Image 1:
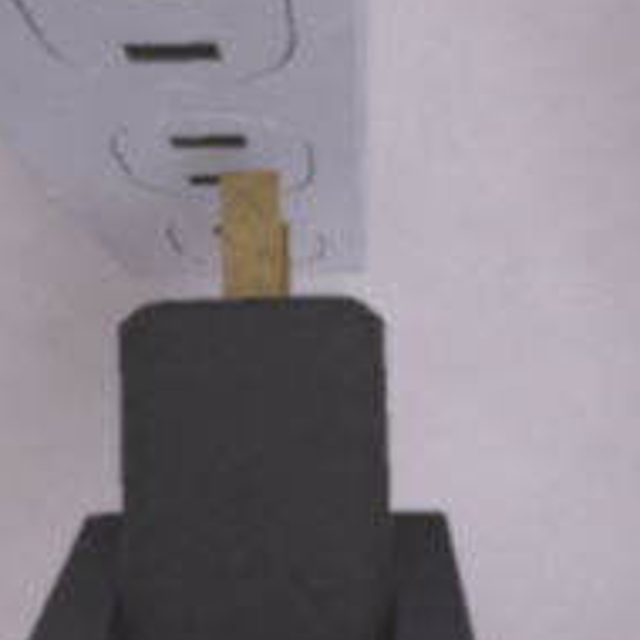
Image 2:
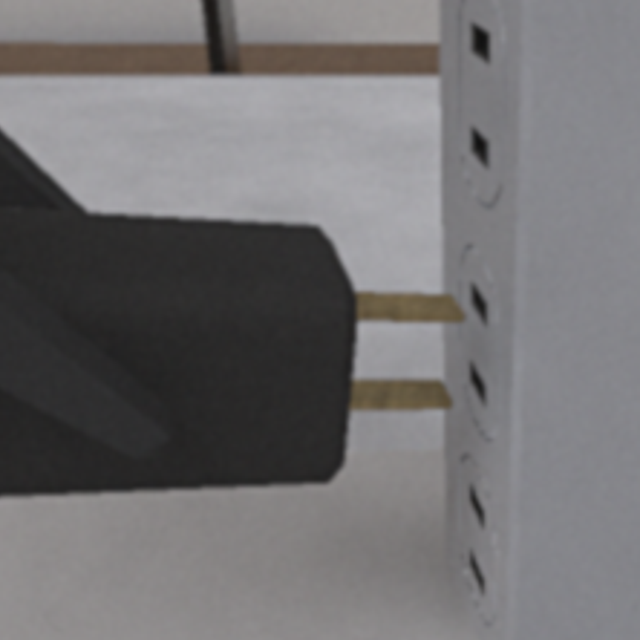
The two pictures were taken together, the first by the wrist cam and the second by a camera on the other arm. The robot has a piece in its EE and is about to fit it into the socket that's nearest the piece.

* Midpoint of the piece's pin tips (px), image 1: (256, 199)
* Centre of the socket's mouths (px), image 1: (216, 162)
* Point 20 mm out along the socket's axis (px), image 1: (220, 339)
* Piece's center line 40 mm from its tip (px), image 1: (265, 550)
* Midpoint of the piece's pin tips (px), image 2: (453, 352)
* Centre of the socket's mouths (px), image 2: (478, 344)
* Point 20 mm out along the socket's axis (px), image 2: (334, 360)
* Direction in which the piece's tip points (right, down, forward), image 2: [0.93, -0.01, 0.38]
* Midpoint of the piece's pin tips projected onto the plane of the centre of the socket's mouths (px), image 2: (487, 348)
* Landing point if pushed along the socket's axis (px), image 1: (255, 156)
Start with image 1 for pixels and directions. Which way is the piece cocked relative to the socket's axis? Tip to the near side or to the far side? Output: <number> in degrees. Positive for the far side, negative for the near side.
+8
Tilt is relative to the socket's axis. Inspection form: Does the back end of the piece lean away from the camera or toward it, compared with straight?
The back end leans 8° toward the camera.
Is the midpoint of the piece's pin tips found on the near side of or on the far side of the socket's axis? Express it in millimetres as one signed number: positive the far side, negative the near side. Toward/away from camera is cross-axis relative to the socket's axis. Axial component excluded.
-2
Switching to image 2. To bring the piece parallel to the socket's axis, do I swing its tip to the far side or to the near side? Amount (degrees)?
Near side, 5°
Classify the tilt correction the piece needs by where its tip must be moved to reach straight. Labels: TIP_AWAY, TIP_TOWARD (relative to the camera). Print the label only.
TIP_TOWARD
